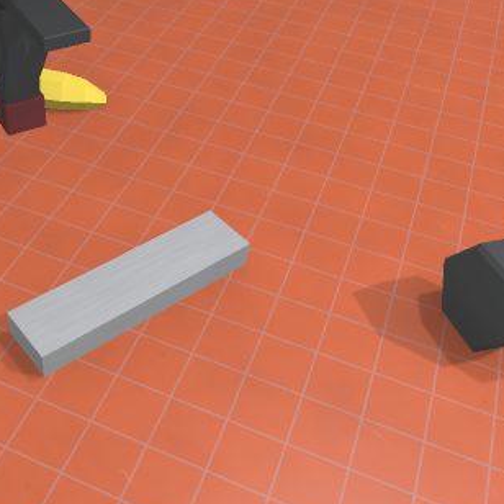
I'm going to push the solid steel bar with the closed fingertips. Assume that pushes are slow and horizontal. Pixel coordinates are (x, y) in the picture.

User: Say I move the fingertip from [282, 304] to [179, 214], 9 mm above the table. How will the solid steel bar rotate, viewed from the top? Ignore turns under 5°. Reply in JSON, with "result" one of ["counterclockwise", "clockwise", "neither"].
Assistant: {"result": "counterclockwise"}
